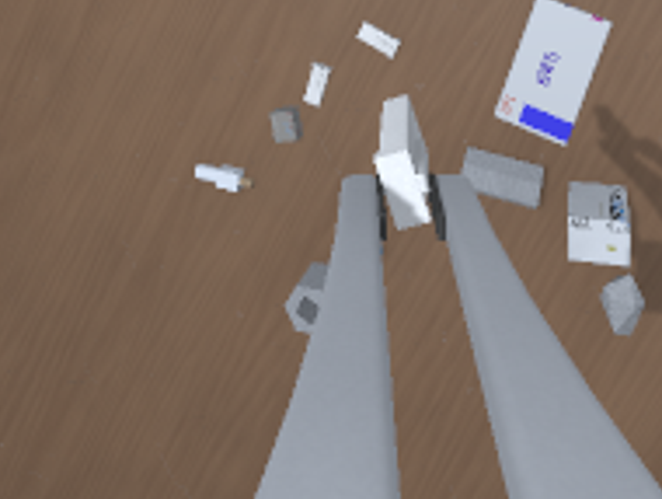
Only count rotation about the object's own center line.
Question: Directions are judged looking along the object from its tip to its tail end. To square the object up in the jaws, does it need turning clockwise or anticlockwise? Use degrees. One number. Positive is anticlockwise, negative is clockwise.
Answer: +17
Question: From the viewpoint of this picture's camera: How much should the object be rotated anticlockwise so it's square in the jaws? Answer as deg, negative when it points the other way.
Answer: -17
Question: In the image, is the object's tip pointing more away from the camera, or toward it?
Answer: Away
